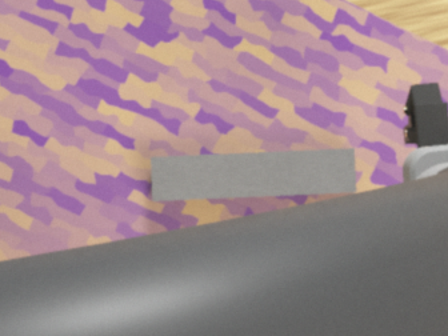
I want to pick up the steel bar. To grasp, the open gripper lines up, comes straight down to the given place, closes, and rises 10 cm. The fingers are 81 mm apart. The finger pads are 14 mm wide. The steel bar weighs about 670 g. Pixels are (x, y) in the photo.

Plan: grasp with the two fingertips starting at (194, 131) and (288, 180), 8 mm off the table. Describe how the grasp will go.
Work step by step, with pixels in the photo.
Way in: a finger hits the steel bar at (289, 180).
Answer: A finger hits the steel bar on the way in.
